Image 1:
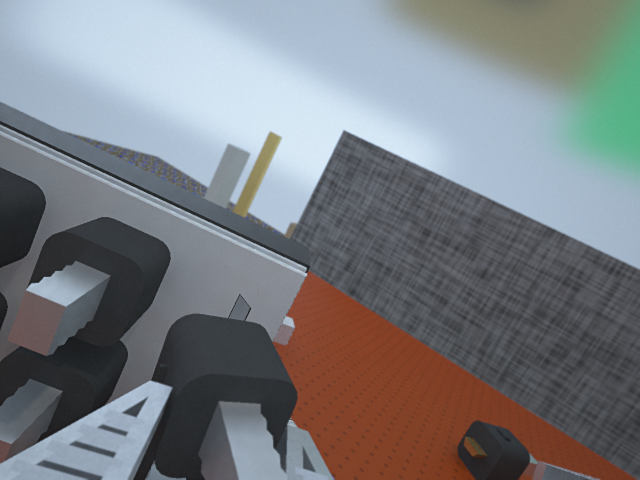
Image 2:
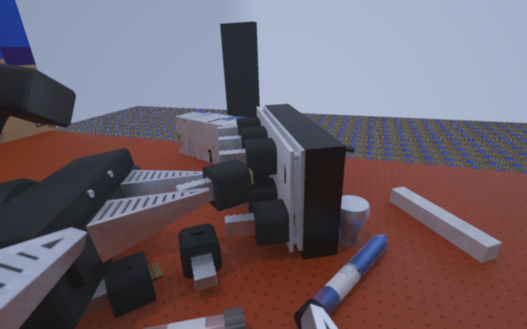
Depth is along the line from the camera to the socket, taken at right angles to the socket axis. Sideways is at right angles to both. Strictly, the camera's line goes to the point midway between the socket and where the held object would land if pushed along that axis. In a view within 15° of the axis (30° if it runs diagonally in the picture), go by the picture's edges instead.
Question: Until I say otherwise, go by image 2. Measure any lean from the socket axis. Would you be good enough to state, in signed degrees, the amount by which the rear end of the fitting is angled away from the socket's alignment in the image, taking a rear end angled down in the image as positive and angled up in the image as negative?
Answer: +9.2°

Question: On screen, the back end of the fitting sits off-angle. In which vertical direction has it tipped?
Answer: Down

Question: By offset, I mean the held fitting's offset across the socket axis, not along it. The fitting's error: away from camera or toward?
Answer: Away from the camera.

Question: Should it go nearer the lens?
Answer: Yes

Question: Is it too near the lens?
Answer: No

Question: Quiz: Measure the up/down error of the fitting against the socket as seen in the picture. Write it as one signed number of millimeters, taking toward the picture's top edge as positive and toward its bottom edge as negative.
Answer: +1 mm

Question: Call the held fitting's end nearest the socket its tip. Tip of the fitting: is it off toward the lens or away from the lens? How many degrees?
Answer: Away from the lens, 19.9°

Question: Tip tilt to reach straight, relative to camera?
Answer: 19.9° toward the camera.

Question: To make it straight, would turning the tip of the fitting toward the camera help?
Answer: Yes

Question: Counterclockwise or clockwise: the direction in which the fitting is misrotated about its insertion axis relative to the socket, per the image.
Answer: counterclockwise

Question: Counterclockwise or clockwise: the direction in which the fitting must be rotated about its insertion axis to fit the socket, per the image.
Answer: clockwise

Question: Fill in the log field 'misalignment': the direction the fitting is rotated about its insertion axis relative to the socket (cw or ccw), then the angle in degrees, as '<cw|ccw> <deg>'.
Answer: ccw 5.0
